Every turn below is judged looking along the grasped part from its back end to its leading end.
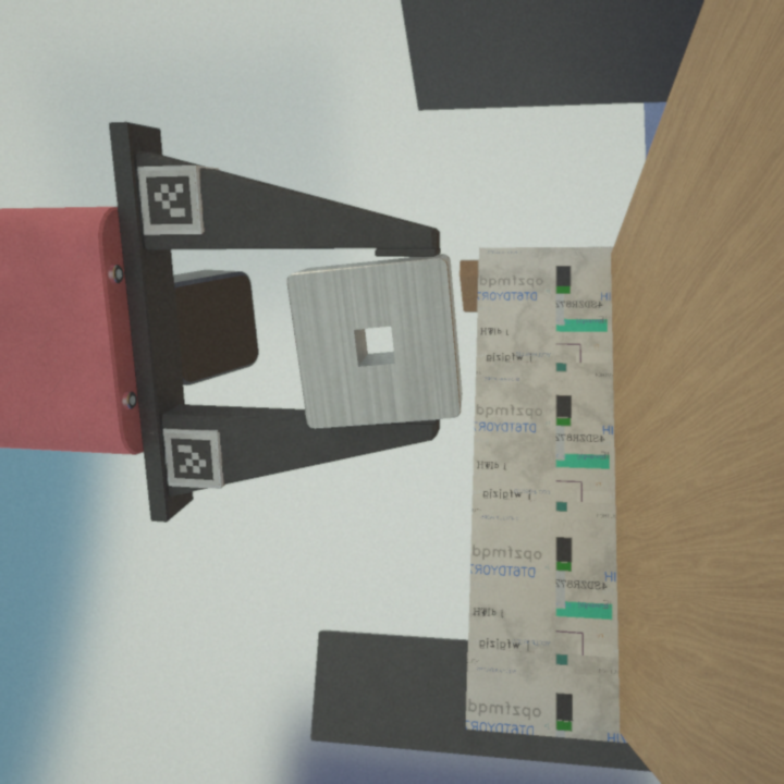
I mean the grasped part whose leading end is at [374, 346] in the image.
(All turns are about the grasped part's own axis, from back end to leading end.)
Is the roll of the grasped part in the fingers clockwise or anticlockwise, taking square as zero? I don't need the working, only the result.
clockwise
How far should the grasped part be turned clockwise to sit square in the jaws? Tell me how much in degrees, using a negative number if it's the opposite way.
-5.4
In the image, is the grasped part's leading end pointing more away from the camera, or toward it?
toward
